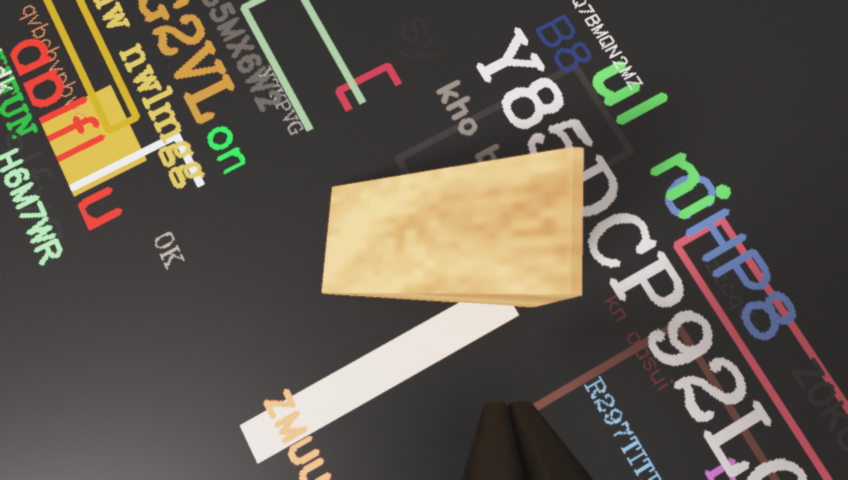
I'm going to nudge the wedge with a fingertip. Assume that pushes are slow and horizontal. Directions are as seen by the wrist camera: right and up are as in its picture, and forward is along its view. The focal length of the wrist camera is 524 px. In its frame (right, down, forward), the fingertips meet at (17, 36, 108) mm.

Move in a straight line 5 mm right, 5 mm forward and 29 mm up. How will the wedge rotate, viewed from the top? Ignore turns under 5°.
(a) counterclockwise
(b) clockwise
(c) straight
a

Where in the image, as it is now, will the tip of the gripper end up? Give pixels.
(525, 273)

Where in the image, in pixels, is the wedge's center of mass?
(465, 239)

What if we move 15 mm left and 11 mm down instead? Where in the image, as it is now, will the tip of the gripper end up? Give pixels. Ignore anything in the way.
(433, 469)

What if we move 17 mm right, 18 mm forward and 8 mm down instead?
(567, 422)

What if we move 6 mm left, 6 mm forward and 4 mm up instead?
(475, 386)

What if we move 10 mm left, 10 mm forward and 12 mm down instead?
(456, 454)
